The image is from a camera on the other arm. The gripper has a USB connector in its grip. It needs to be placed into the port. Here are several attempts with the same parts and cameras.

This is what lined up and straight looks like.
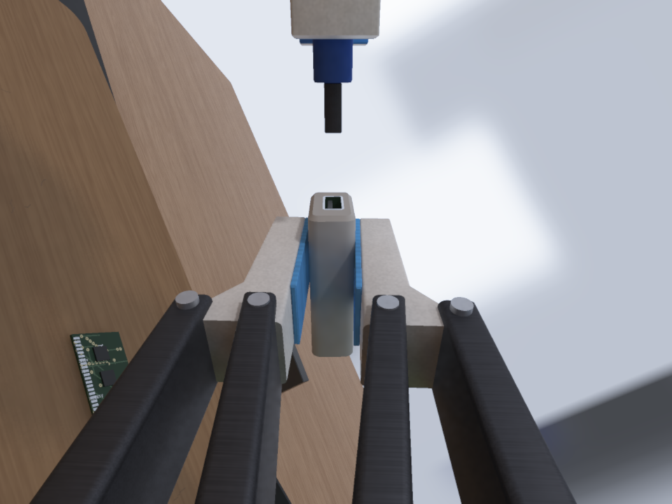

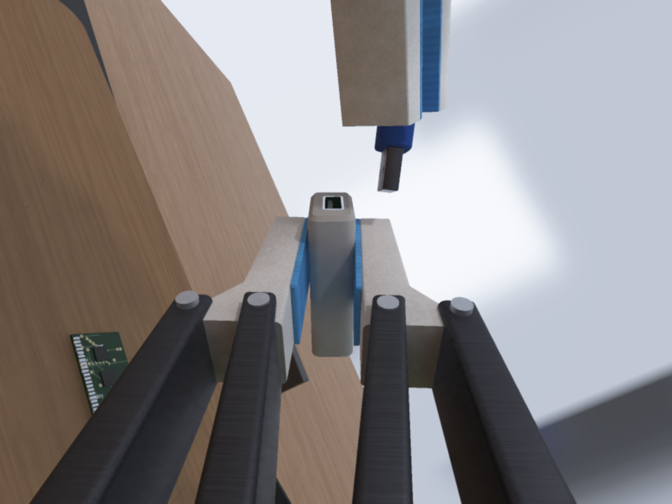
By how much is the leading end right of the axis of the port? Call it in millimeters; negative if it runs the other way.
15.7

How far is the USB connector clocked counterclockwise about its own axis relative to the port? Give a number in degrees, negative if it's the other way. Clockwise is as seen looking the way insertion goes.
0.2

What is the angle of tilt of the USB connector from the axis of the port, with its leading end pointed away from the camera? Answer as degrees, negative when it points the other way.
-19.2

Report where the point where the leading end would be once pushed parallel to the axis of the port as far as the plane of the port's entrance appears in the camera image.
(386, 200)

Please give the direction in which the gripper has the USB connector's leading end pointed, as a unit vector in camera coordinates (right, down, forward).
[-0.11, 0.99, 0.09]

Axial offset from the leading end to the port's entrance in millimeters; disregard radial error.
2.9 mm

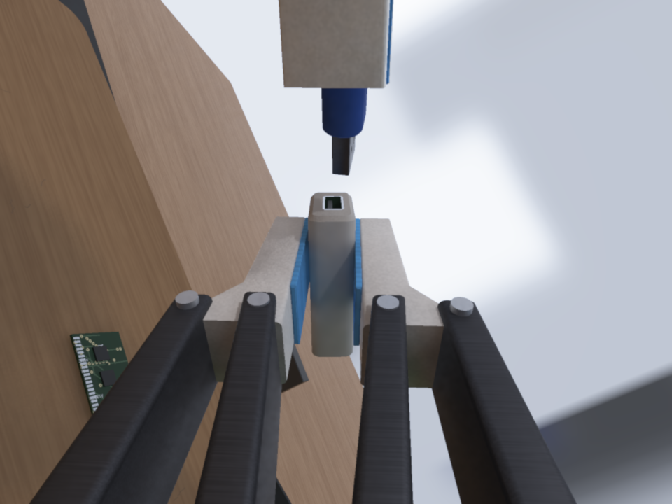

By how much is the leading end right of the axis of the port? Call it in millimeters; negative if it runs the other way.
3.0

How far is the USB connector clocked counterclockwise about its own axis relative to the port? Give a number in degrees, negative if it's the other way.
-10.3

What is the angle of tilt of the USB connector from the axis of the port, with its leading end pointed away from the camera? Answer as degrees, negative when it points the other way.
25.1

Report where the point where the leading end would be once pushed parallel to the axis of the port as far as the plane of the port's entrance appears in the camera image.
(343, 207)

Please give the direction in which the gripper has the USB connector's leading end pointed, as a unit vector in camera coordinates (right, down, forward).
[0.00, 0.65, 0.76]

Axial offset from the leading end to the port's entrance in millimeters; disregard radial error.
12.8 mm
